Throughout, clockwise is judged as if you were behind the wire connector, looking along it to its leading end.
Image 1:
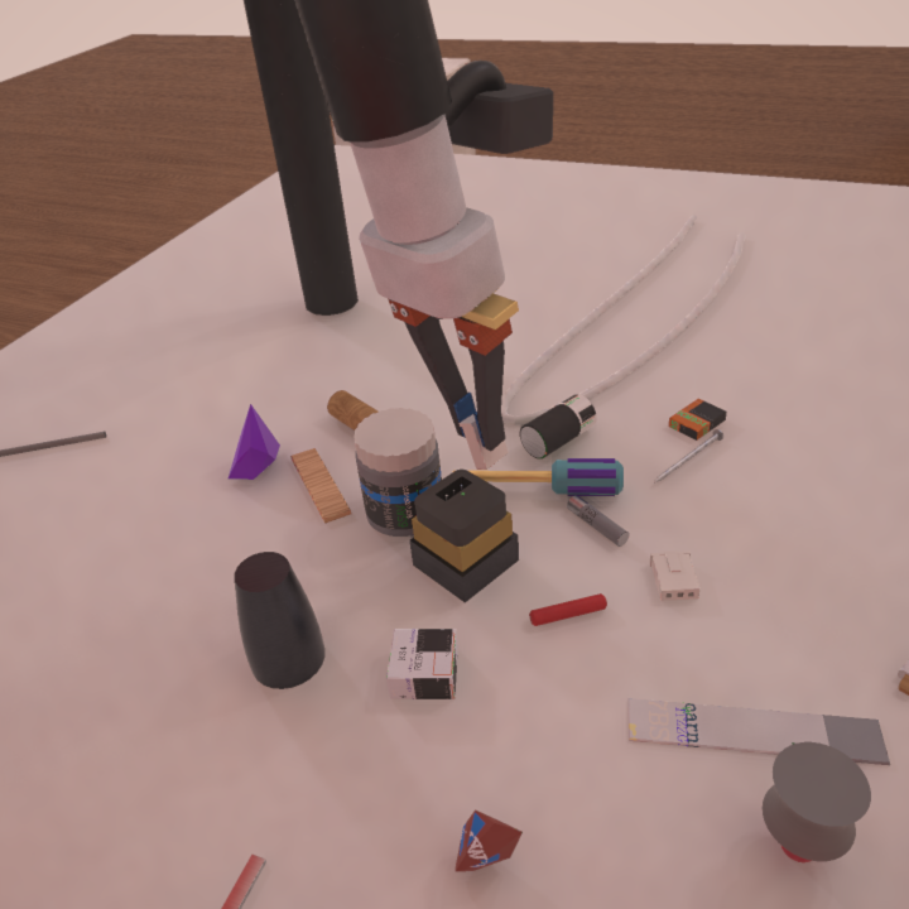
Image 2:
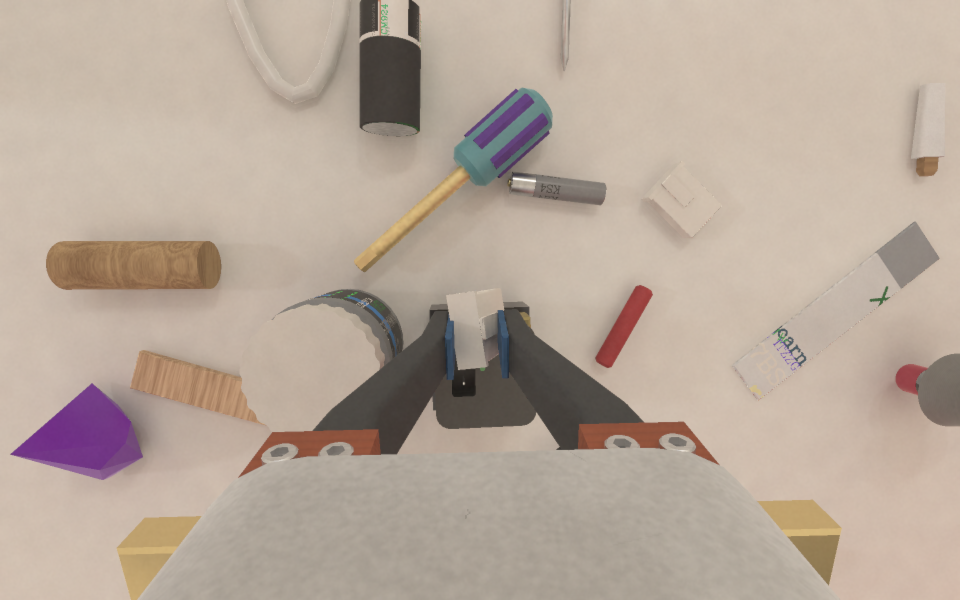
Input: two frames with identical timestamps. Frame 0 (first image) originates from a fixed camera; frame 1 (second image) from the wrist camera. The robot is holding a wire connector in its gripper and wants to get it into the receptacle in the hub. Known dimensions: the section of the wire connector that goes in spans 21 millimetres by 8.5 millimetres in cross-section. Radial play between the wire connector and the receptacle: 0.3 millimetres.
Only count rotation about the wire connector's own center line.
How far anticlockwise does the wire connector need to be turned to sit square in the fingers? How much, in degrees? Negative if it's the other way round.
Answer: -8

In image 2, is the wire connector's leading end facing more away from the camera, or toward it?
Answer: away
